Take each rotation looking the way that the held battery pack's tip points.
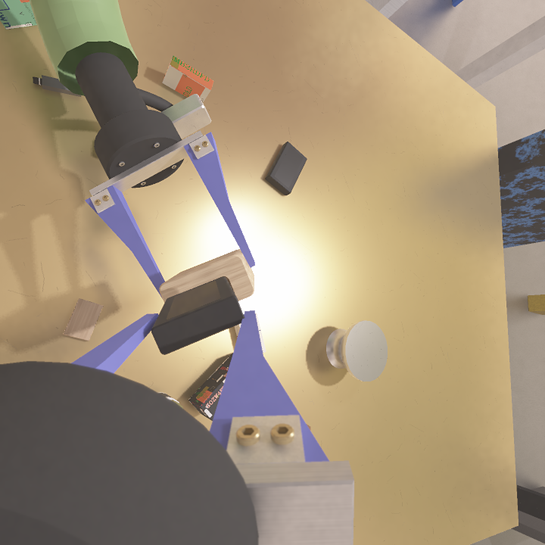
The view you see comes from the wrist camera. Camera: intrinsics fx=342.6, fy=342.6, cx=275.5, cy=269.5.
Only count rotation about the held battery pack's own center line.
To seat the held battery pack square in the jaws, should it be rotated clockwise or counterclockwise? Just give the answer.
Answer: Clockwise

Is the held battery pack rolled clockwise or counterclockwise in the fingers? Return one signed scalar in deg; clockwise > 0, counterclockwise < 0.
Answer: -18
